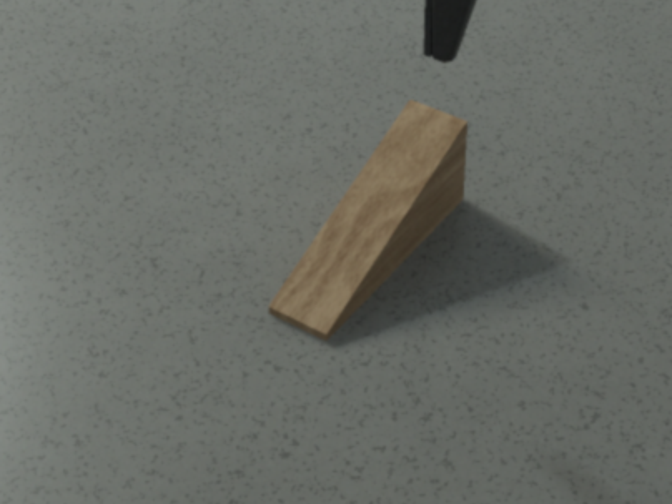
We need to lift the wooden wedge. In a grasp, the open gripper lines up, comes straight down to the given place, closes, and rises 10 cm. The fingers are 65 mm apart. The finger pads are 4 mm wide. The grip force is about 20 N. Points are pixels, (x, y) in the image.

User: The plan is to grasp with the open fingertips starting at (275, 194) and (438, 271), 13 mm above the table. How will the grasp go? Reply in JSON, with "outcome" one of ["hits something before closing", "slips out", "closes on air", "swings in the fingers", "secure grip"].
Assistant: {"outcome": "secure grip"}
